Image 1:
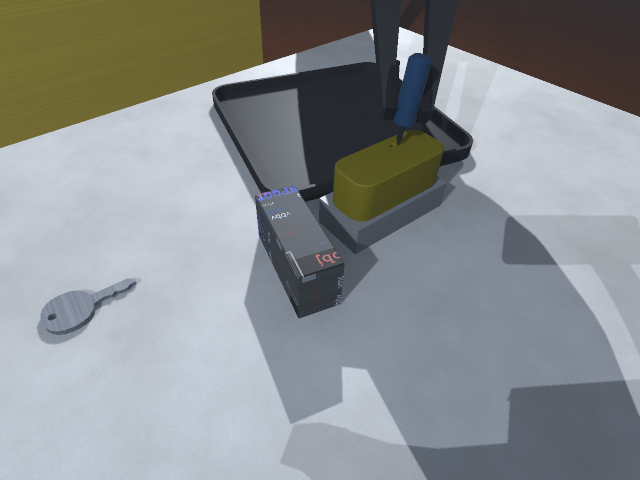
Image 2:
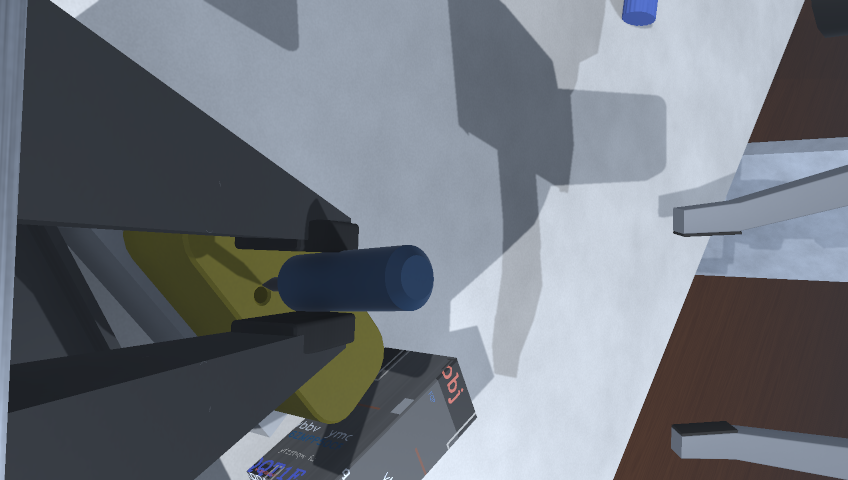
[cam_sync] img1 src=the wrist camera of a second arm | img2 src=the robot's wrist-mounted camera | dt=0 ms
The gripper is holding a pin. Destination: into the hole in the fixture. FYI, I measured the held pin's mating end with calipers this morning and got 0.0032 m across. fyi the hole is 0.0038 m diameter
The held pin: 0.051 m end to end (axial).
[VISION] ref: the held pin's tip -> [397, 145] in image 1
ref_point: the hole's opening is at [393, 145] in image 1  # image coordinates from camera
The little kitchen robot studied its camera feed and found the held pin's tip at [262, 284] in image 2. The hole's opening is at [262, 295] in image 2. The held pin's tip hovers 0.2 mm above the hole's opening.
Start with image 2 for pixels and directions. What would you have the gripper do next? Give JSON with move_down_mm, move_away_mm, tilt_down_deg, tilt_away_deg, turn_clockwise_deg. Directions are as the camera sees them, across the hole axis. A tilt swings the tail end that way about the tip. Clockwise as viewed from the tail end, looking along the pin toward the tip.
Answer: {"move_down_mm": 2.2, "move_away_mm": 0.3, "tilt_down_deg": 4, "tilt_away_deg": 5, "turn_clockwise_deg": 0}
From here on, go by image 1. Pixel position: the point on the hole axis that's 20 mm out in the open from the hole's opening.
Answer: [398, 114]
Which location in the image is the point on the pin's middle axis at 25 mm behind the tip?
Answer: [408, 104]
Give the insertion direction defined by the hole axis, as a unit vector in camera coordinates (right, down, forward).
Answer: [-0.03, 0.71, 0.71]
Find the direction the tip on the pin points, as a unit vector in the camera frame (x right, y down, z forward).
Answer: [-0.12, 0.75, 0.65]
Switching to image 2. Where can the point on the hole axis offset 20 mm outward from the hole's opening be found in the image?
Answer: [321, 301]
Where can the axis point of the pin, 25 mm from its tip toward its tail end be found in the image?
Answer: [330, 281]
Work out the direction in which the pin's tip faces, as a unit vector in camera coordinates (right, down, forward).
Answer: [-0.69, 0.07, 0.72]
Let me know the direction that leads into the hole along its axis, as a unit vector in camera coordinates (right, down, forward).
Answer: [-0.75, -0.02, 0.66]
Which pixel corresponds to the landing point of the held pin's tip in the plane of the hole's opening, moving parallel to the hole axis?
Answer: [262, 284]
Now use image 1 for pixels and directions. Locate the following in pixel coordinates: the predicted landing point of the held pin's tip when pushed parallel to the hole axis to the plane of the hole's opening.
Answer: [397, 145]
